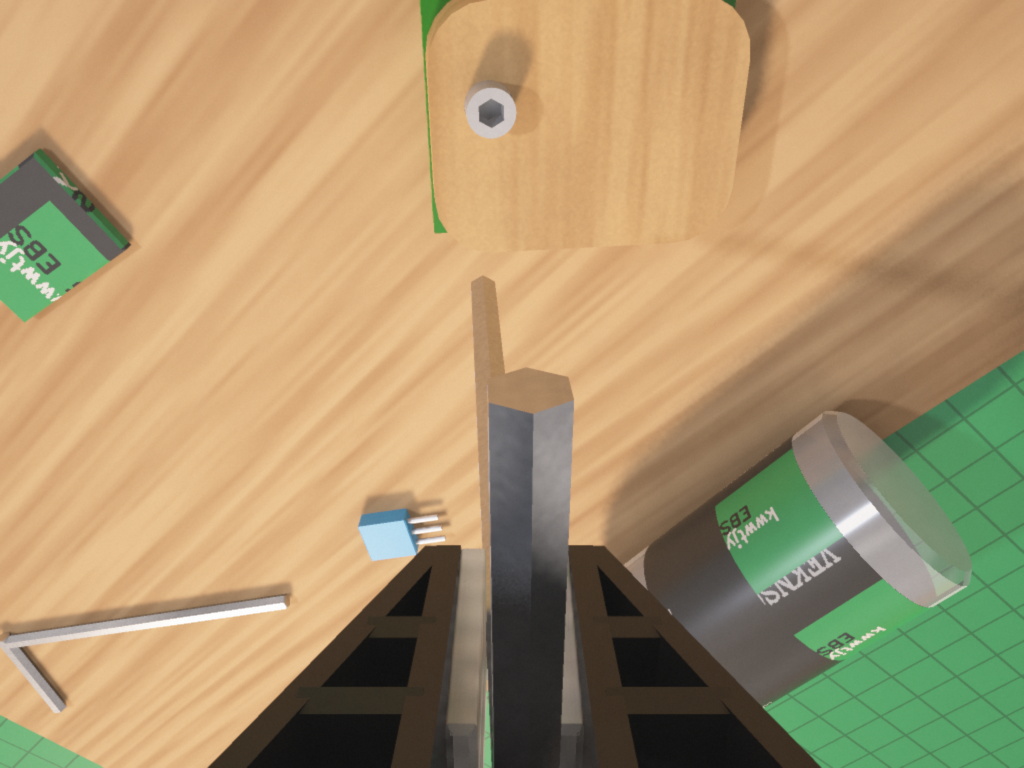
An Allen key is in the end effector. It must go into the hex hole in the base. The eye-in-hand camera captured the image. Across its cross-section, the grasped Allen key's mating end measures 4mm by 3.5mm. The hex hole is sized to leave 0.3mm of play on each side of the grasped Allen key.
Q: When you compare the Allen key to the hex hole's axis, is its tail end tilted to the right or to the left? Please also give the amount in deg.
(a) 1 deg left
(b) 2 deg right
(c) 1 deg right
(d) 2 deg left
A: d

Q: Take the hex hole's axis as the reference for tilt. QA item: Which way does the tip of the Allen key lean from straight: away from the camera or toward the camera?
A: The tip leans 5° away from the camera.

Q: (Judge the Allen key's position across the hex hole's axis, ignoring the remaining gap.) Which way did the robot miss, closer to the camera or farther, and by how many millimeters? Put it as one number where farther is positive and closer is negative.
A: +16 mm

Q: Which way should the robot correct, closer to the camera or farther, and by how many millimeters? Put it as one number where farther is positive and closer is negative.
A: -16 mm

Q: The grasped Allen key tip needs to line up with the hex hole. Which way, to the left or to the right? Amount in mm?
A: Right, 8 mm

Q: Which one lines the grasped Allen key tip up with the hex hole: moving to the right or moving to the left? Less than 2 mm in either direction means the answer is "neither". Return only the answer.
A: Right

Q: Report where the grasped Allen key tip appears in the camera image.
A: x=483, y=287

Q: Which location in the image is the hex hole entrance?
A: x=491, y=113

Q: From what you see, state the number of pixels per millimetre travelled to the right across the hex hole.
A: 6.3

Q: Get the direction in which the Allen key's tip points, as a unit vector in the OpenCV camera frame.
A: [-0.06, -0.48, 0.87]

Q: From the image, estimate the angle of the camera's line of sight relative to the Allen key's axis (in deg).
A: 22 deg

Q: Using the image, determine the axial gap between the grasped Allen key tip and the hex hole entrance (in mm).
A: 26 mm

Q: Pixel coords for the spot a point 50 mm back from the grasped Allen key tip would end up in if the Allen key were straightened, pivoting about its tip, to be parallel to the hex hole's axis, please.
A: x=527, y=517

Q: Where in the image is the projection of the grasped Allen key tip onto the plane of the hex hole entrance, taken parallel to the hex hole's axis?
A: x=469, y=219

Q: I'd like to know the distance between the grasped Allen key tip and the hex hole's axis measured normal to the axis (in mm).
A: 18 mm
